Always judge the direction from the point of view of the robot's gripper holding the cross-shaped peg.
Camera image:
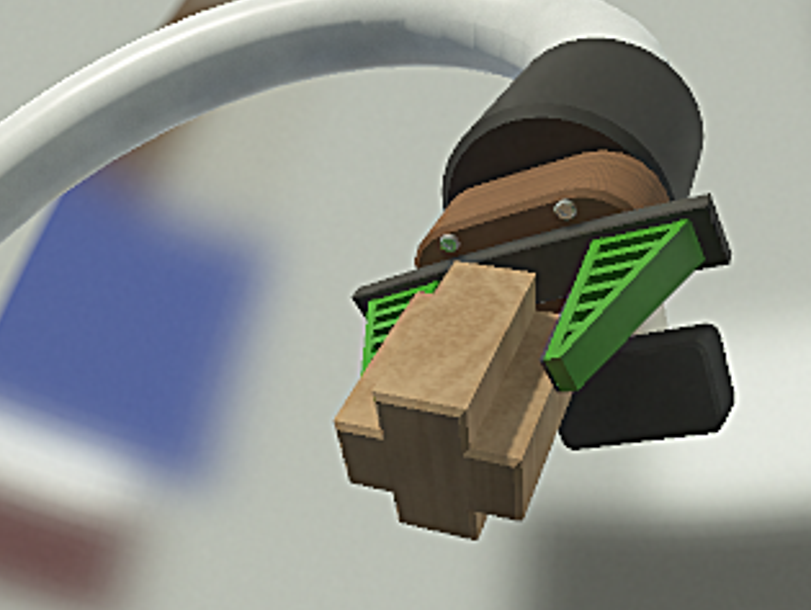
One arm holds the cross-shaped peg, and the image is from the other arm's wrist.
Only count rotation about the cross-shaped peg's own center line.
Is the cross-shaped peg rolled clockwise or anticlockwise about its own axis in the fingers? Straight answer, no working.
anticlockwise

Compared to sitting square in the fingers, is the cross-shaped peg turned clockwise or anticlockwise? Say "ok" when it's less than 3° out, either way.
anticlockwise
